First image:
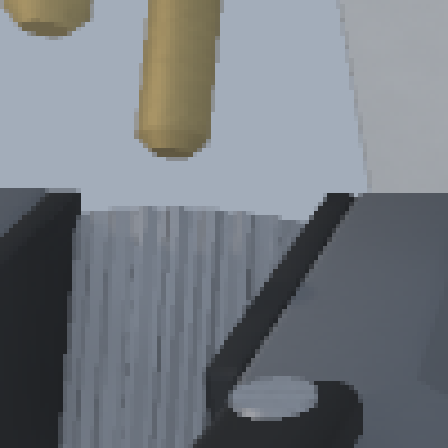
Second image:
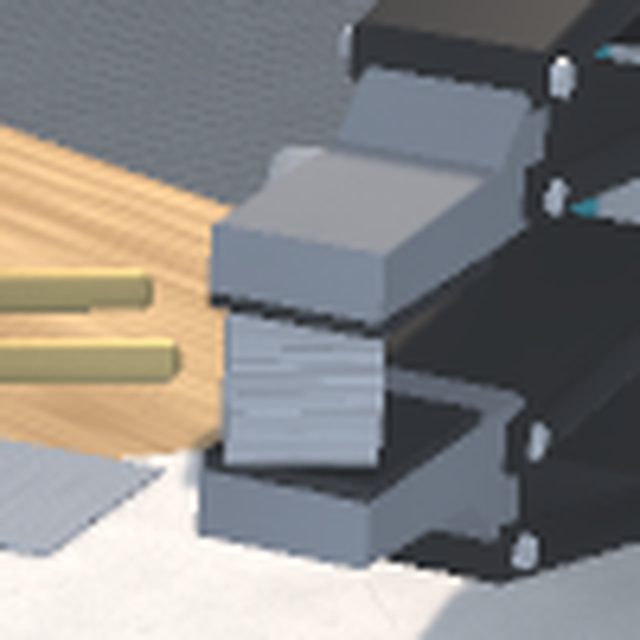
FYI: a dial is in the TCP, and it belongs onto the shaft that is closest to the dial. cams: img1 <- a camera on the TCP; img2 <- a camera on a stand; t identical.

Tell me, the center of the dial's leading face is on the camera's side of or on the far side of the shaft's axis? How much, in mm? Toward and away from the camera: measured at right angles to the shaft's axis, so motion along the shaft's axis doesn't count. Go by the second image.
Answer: far side, 1.3 mm
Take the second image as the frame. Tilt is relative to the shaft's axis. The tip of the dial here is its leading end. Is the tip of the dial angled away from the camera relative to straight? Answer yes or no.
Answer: yes
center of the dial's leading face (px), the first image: (208, 228)
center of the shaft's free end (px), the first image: (170, 153)
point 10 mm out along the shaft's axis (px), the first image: (158, 283)
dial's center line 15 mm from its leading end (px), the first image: (195, 430)
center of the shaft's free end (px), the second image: (179, 360)
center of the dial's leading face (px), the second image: (226, 385)
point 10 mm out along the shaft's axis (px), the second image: (262, 359)
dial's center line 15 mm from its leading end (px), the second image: (350, 387)
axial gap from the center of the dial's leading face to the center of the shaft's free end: 5.8 mm
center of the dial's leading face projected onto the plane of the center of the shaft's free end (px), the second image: (178, 386)
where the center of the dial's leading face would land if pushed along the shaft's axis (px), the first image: (214, 153)
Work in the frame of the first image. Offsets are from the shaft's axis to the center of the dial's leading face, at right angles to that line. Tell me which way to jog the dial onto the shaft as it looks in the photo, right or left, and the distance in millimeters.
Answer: Left, 3.2 millimeters
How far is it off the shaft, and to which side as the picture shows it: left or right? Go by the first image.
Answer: 3.2 mm to the right
